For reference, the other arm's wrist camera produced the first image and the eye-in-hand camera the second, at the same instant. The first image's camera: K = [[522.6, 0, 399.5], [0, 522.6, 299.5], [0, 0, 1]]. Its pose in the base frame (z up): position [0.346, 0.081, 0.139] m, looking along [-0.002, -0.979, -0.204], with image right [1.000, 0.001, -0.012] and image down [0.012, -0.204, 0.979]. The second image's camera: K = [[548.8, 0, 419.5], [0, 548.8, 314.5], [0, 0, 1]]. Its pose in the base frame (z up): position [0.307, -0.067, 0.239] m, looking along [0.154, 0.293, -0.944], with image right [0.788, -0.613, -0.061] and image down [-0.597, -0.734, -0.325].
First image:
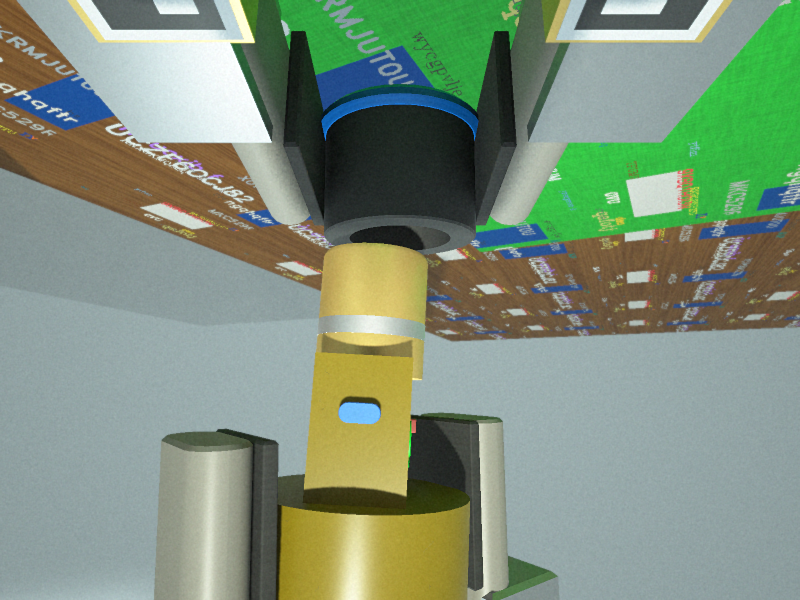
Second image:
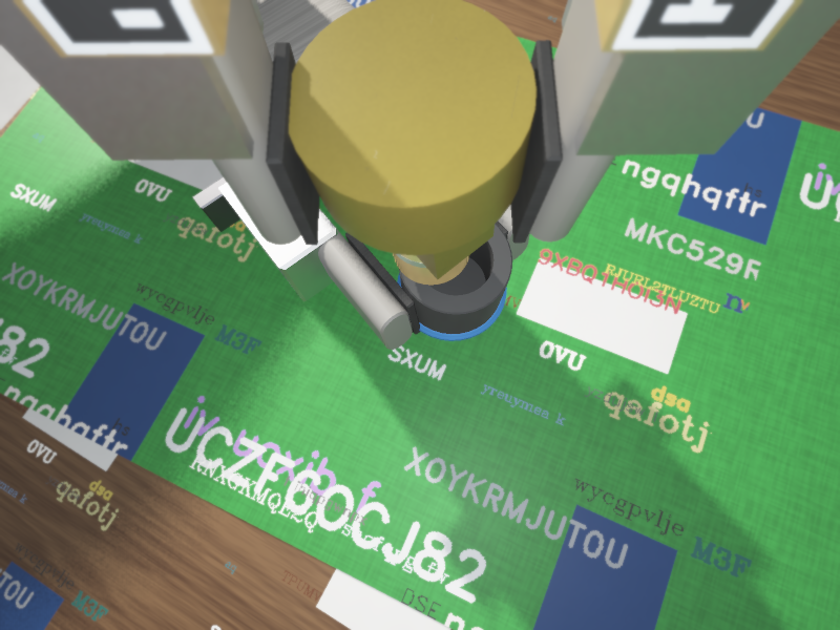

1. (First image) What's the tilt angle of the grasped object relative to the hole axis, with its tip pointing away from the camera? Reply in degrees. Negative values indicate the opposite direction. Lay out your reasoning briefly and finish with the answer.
If it were straight, the grasped object would be seen about 77° from end-on
It's seen about 75° from end-on
Its rear end leans 77 - 75 = 2° closer to the camera, so its tip points farther from the camera
Answer: 2
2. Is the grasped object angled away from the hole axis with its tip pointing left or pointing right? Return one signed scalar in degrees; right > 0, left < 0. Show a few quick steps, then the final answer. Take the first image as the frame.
Tip at [376, 257]
50 mm back along its center line: [358, 532]
If it were straight, that would be at [374, 529]
The difference has a component of 15.9 px left
At about 5.64 px/mm, that's 15.9 / 5.64 = 2.8 mm
Its rear end leans asin(2.8 / 50) = 3° that way, so its tip points right
Answer: 3
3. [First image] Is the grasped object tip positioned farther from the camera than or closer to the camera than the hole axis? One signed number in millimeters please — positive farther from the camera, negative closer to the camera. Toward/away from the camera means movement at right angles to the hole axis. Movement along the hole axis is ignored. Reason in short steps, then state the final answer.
The first image: tip at [376, 257], hole at [400, 239]
The second image: tip at [432, 249], hole at [455, 259]
Let g be the gap along the axis, d the offset away from the first image's camera, and s the offset to the right in the first image
s ≈ -4.6 mm
In the first image it looks 3.4 mm out along the axis: 0.97 g + 0.25 d + 0.01 s = 3.4
In the second image it looks 1.6 mm out along the axis: 0.38 g - 0.66 d + 0.65 s = 1.6
Solving: g = 4.7 mm, d = -4.3 mm
Answer: -4.3
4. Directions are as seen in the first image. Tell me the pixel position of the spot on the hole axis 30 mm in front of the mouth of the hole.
[400, 389]
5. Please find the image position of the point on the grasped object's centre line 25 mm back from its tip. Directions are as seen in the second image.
[425, 204]
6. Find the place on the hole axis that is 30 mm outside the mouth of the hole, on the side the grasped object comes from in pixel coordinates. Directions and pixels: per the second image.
[462, 205]
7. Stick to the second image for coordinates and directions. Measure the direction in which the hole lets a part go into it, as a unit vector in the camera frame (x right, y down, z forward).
[0.01, 0.28, 0.96]
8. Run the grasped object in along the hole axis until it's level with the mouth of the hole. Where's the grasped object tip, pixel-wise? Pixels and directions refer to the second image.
[431, 256]
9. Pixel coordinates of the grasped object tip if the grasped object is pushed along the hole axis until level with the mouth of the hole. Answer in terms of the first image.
[376, 233]
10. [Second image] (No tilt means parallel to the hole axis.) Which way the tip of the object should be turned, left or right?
It should be turned to the left.
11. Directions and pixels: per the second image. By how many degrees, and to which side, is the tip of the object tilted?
4° to the right
